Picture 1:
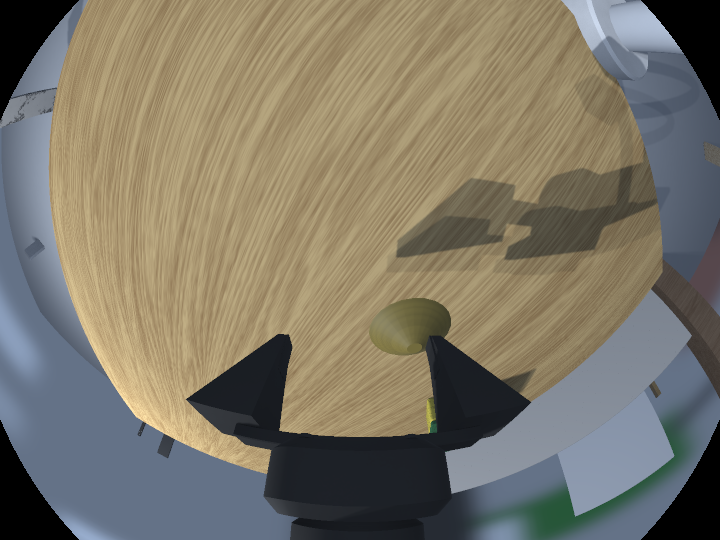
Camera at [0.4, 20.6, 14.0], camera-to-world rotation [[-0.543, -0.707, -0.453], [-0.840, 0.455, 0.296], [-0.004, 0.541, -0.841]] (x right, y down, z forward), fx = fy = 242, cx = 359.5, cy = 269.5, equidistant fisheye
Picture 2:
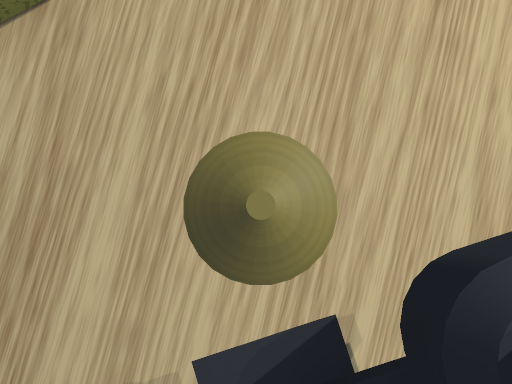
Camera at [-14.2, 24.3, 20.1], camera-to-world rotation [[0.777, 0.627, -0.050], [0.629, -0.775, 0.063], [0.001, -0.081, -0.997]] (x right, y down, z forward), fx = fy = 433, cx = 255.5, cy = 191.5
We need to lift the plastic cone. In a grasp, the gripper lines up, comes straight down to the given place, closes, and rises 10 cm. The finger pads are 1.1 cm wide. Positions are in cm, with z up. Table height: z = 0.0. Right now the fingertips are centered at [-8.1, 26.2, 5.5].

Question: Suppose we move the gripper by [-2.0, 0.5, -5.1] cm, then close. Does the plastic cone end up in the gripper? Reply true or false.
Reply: false

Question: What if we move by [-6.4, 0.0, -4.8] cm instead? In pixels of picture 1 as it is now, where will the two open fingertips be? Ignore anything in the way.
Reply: [356, 340] and [443, 338]

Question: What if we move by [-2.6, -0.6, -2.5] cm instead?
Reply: [332, 331] and [441, 330]

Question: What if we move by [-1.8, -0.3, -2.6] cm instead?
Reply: [320, 324] and [433, 324]

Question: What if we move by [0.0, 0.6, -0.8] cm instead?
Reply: [286, 332] and [414, 334]
